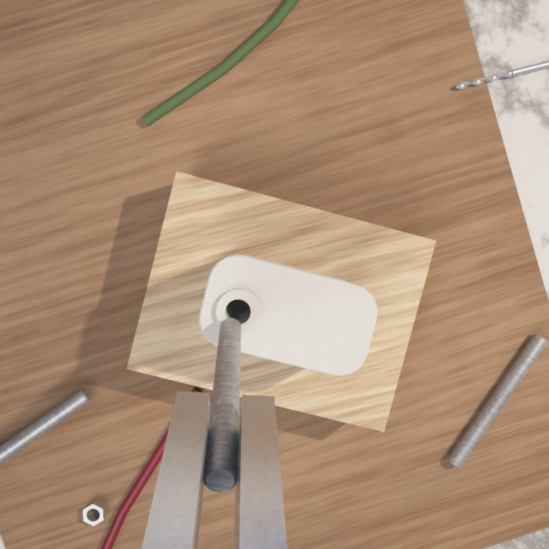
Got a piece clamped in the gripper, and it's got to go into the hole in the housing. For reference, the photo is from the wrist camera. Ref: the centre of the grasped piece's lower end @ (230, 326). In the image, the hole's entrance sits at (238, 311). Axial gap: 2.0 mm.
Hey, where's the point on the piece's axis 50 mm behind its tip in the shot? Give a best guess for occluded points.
(225, 407)
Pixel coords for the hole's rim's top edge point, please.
(237, 299)
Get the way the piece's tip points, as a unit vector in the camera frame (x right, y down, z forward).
[-0.05, -0.34, 0.94]
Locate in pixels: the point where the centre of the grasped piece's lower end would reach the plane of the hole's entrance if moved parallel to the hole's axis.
(230, 326)
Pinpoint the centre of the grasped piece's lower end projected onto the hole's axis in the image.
(237, 312)
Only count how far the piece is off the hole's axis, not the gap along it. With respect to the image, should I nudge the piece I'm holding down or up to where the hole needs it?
up
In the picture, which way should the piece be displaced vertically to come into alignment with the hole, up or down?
Up
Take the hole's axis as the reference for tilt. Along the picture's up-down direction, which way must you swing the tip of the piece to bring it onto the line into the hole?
Downward
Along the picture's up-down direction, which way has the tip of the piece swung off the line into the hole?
Upward
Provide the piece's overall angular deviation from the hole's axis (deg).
17 degrees
